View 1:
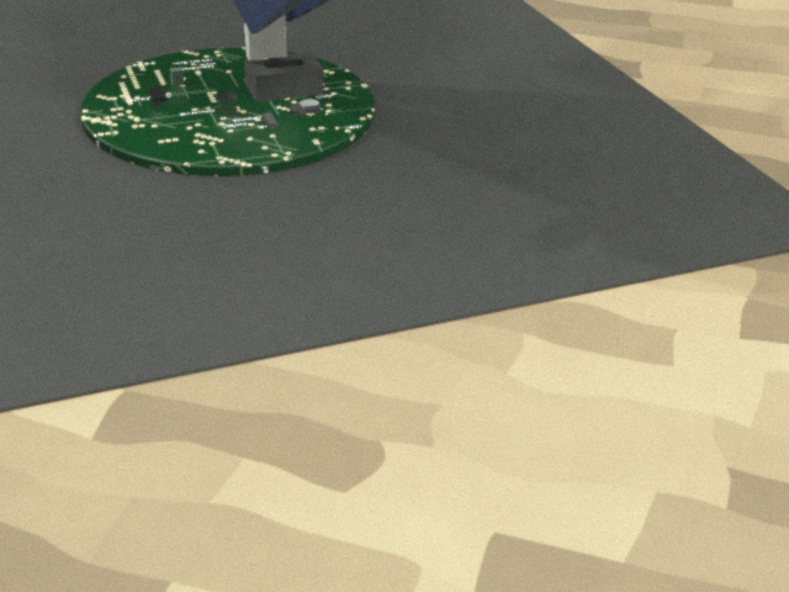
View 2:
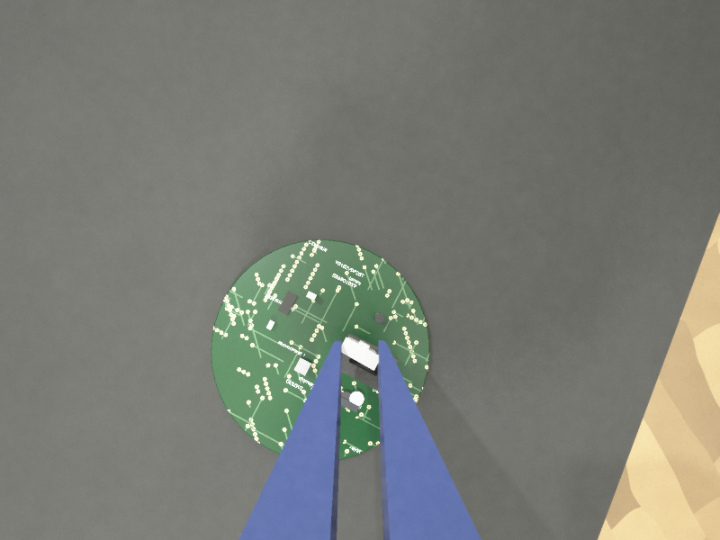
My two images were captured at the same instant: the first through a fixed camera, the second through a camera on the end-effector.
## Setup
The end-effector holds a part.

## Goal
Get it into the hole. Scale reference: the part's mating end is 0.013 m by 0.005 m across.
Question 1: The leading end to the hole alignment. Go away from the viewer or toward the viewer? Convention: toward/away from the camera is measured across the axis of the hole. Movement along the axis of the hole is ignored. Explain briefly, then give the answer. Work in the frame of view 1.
Leading end at [266, 56], hole at [283, 63]
Gap along the axis ≈ 1.5 mm
Pushed straight in, it lands at [266, 60]
Its miss has a component of 3.2 px away from the viewer
Scale that way ≈ 1.13 px/mm
Offset = 3.2 / 1.13 = 2.8 mm
Answer: toward
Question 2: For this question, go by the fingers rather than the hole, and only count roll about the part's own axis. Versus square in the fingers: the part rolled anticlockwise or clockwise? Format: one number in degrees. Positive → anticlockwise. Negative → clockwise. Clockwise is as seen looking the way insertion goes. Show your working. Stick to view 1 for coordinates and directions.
Across its leading end, its midline runs from [247, 58] to [285, 54]
Square in the fingers, that would run from [252, 61] to [281, 51]
So it's rolled about 29° clockwise
Answer: -29
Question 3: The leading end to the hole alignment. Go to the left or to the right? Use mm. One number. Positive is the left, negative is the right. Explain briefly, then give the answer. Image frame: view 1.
Leading end at [266, 56], hole at [283, 63]
Gap along the axis ≈ 1.5 mm
Pushed straight in, it lands at [266, 60]
Its miss has a component of 16.8 px to the left
Scale that way ≈ 2.99 px/mm
Offset = 16.8 / 2.99 = 5.6 mm
Answer: -5.6
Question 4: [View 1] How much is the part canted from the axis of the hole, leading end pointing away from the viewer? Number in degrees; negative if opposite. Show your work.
If it were straight, the part would be seen about 68° from end-on
It's seen about 70° from end-on
Its tail end leans 70 - 68 = 2° away from the viewer, so its leading end points toward the viewer
Answer: -2
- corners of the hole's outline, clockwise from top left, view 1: [262, 63], [300, 58], [305, 64], [266, 68]
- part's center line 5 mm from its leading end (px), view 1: [266, 42]
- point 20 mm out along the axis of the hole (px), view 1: [282, 6]
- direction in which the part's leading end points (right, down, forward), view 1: [0.00, 0.87, 0.50]
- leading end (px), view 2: [359, 349]
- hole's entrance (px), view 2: [365, 363]
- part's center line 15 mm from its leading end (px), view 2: [359, 352]
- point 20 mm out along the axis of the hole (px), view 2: [366, 371]
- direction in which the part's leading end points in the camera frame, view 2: [0.00, 0.13, 0.99]
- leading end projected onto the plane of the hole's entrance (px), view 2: [359, 349]
